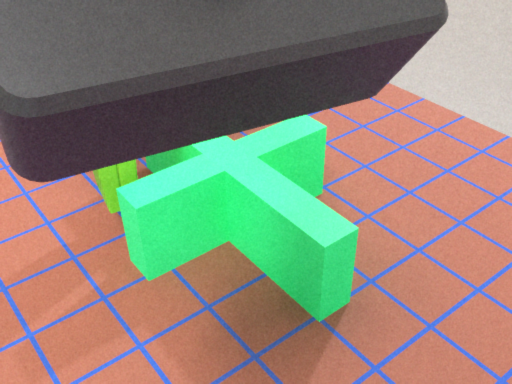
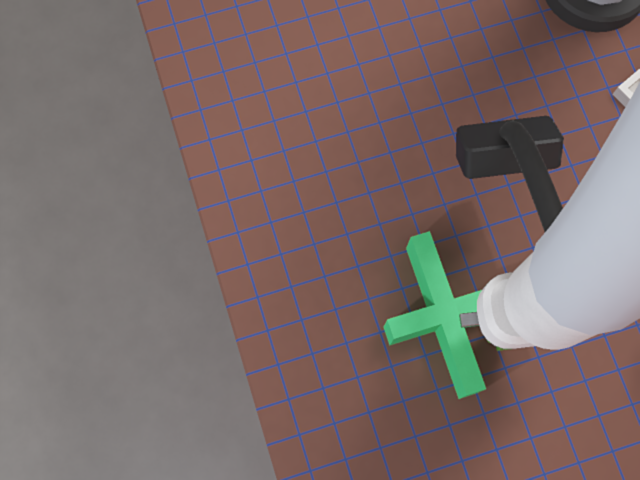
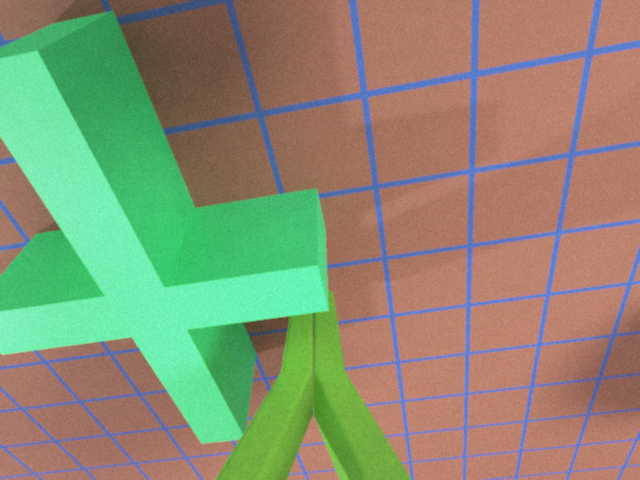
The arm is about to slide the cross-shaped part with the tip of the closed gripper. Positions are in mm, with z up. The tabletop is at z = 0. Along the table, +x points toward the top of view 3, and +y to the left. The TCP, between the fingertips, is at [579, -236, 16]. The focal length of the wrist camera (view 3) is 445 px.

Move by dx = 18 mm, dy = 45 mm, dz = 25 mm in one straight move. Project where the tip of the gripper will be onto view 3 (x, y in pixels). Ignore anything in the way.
[119, 342]

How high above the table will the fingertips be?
41 mm

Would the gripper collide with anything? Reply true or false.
true
